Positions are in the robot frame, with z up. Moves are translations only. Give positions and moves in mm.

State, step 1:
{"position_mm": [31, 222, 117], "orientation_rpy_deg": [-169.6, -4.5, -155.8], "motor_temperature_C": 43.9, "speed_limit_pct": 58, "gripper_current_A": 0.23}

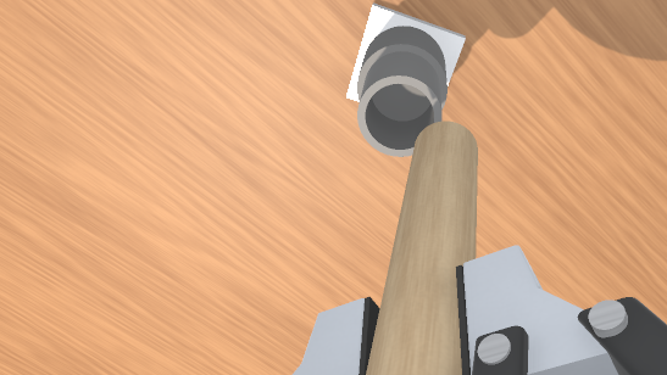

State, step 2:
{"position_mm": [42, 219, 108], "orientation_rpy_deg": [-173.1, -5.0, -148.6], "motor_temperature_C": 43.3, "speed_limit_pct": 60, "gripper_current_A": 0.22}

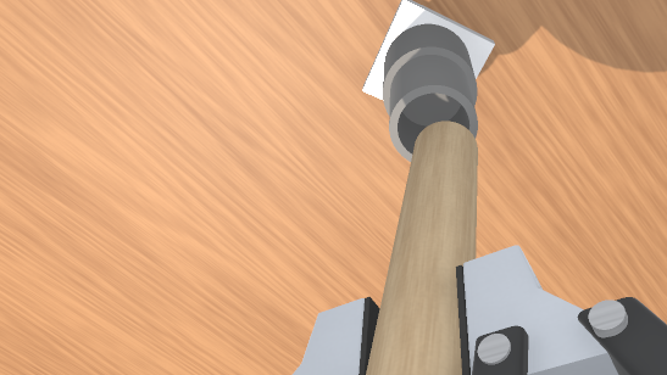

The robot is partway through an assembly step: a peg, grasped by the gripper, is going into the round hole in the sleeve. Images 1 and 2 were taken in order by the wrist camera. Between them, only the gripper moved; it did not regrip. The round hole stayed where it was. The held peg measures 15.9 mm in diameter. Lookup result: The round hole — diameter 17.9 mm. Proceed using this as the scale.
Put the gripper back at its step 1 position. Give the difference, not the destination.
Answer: [-11, 3, 9]
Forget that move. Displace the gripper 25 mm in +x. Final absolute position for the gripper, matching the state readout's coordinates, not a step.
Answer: [67, 219, 108]
